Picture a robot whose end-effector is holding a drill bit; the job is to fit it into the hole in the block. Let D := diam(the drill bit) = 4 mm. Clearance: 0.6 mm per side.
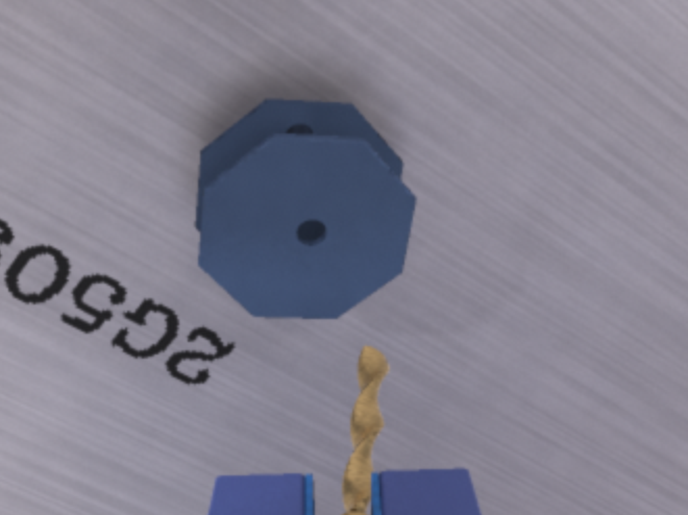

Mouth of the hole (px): [311, 232]
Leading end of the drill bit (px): [374, 355]
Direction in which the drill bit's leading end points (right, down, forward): [0.13, -0.60, 0.79]
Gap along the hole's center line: 57 mm
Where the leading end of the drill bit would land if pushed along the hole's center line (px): [319, 144]
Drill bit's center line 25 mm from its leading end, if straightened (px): [411, 494]
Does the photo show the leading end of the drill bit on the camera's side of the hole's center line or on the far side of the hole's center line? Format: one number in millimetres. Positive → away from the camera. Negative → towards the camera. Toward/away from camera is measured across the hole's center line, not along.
-16
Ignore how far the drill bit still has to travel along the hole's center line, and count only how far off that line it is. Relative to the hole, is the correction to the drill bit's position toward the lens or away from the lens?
Away from the lens
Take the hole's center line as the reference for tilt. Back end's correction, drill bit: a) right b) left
a
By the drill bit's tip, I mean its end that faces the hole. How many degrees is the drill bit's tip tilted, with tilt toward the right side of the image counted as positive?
13°
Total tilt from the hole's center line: 13°
